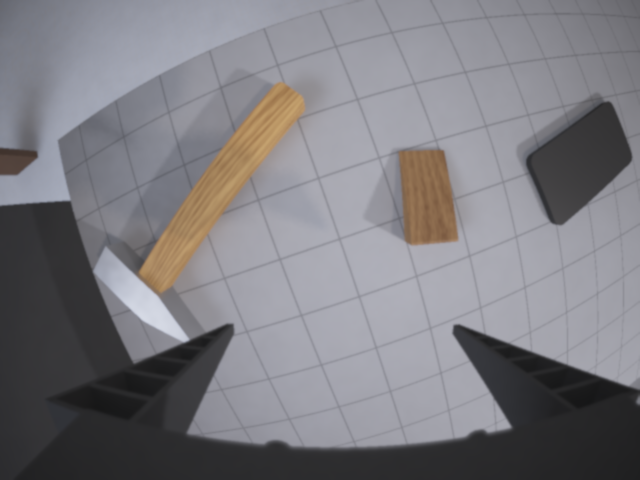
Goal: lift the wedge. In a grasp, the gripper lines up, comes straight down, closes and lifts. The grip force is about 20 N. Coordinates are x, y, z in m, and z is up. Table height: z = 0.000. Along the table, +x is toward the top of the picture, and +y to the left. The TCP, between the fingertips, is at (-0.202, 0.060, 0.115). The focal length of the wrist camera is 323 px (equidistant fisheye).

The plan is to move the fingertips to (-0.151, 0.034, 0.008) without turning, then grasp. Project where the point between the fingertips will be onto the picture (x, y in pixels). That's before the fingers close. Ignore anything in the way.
(373, 205)

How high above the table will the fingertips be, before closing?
0.008 m

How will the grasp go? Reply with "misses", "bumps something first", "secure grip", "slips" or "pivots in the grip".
bumps something first
